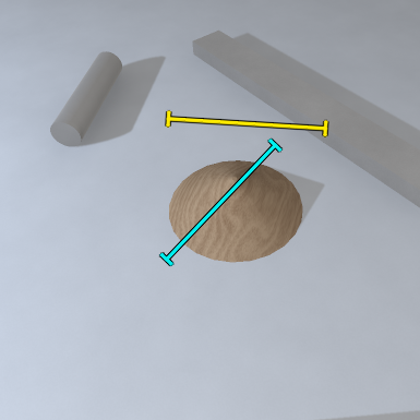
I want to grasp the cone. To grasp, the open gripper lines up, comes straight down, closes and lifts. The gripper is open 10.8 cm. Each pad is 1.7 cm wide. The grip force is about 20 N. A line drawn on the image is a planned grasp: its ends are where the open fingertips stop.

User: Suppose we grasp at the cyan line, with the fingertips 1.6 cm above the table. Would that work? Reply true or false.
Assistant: false
